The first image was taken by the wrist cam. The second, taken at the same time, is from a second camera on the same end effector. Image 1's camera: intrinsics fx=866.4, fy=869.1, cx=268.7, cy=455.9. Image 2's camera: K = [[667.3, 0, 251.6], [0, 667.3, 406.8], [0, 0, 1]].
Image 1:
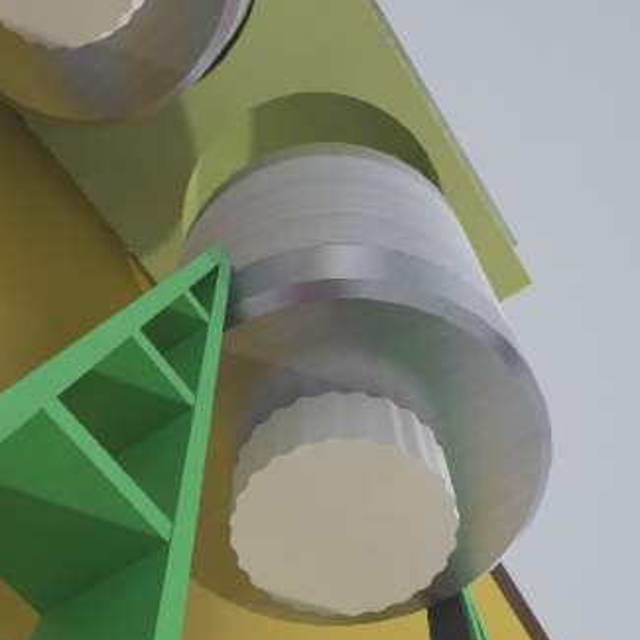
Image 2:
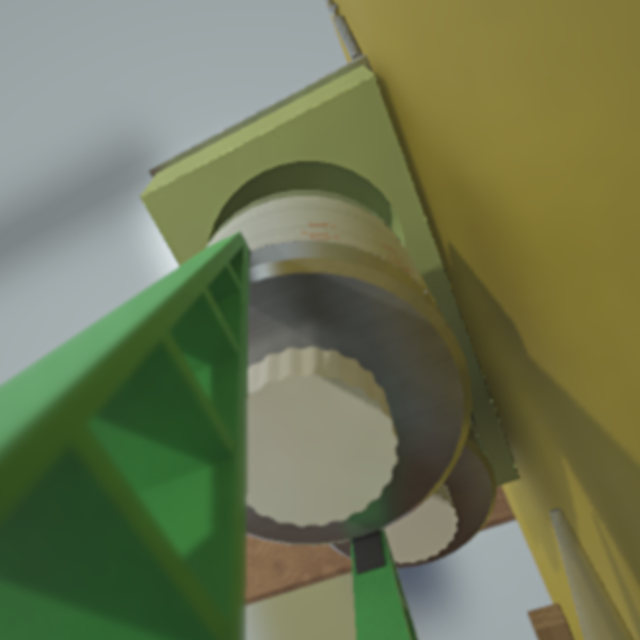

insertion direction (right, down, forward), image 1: [0.04, -0.52, 0.86]
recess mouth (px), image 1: (313, 233)
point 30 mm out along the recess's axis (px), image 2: (307, 297)
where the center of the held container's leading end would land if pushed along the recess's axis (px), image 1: (321, 238)
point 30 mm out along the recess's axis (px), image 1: (313, 271)

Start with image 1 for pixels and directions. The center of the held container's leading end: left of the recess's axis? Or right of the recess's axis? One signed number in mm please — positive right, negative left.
2.0

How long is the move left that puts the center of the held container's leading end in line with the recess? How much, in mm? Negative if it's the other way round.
2.0
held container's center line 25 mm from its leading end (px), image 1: (327, 341)
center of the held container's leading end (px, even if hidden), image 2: (302, 302)

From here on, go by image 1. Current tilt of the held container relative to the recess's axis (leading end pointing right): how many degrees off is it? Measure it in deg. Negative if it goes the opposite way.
-1
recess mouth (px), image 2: (305, 264)
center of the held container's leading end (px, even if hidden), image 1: (322, 290)
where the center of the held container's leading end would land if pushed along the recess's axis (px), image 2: (300, 259)

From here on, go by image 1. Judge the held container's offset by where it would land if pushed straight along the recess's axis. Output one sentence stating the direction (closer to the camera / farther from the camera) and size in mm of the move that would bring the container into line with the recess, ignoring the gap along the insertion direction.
Move it 1.4 mm closer to the camera.

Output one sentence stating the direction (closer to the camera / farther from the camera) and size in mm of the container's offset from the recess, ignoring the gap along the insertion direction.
The container is 1.4 mm farther from the camera.

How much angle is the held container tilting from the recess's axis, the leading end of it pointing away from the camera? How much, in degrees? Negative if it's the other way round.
-3

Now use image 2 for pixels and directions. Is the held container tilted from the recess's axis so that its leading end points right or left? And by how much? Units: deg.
1° right

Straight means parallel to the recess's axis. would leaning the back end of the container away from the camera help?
yes

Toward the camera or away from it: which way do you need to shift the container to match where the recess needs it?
Away

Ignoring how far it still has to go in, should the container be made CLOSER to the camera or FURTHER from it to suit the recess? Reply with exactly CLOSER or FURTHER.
FURTHER
